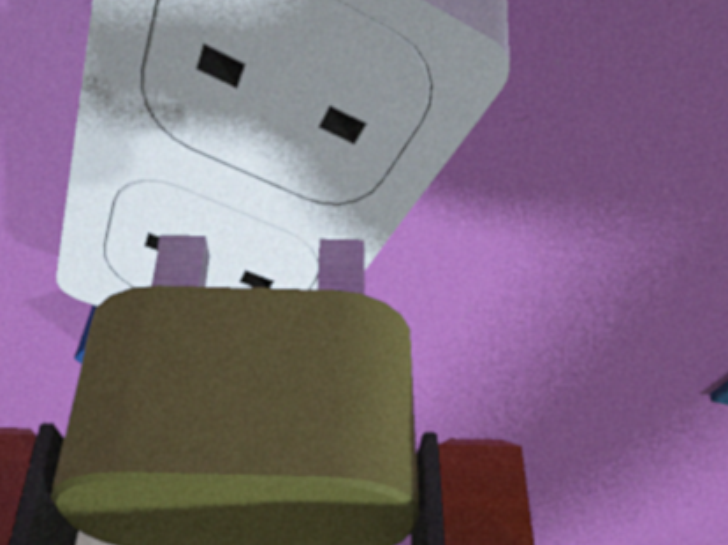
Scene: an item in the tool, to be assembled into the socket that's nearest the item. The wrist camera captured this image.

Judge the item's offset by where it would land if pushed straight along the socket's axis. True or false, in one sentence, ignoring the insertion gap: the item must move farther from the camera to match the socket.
True, it must move farther from the camera.
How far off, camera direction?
1.3 mm too close to the camera.
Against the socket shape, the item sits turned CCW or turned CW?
CCW
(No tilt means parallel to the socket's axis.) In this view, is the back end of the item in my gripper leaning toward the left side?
No
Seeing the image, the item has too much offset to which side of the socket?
The right
